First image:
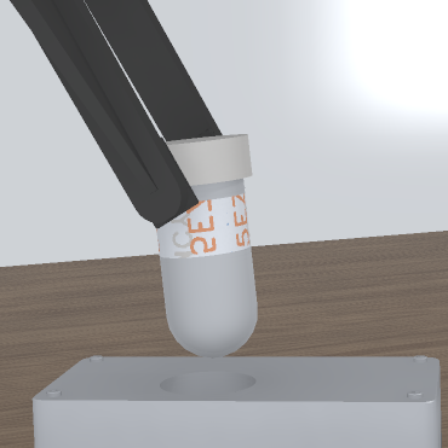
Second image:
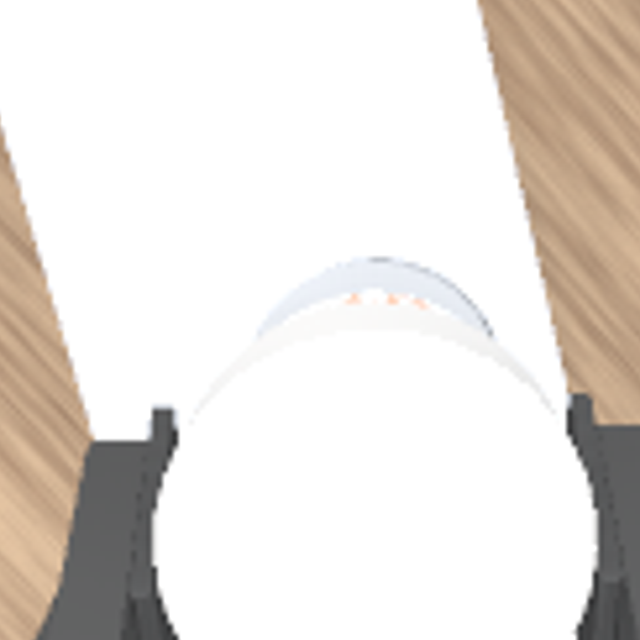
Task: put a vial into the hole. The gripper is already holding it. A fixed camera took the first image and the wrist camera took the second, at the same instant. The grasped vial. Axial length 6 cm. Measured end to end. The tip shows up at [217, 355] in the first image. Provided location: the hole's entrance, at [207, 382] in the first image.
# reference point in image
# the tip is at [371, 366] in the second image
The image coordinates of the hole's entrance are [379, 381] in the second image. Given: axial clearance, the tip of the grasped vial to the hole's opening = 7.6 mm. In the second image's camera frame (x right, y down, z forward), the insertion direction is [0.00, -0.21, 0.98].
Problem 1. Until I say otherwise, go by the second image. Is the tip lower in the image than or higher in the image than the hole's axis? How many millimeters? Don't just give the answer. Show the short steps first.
Tip at [371, 366], hole at [379, 381]
Gap along the axis ≈ 7.6 mm
Pushed straight in, it lands at [372, 356]
Its miss has a component of 25.3 px toward the top of the picture
Scale that way ≈ 9.18 px/mm
Offset = 25.3 / 9.18 = 2.8 mm
Final answer: 2.8 mm higher
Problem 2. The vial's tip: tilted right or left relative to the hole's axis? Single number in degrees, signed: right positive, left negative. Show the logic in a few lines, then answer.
Tip at [371, 366]
50 mm back along its center line: [374, 507]
If it were straight, that would be at [362, 461]
The difference has a component of 11.9 px right
At about 13.57 px/mm, that's 11.9 / 13.57 = 0.9 mm
Its rear end leans asin(0.9 / 50) = 1° that way, so its tip points left
Final answer: -1
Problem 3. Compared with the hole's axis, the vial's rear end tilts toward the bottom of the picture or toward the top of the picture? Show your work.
Tip at [371, 366]
50 mm back along its center line: [374, 507]
If it were straight, that would be at [362, 461]
The difference has a component of 46.5 px toward the bottom of the picture
At about 13.27 px/mm, that's 46.5 / 13.27 = 3.5 mm
Its rear end leans asin(3.5 / 50) = 4° that way, so its tip points toward the top of the picture
Final answer: Down
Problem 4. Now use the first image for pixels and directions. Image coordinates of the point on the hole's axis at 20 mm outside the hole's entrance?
[205, 311]
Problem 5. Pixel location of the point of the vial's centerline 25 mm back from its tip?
[207, 266]
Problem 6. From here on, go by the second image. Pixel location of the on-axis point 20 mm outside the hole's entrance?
[377, 412]
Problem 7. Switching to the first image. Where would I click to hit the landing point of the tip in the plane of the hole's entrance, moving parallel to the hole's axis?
[218, 382]
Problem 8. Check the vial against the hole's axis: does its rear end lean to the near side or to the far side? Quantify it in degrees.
1° to the far side
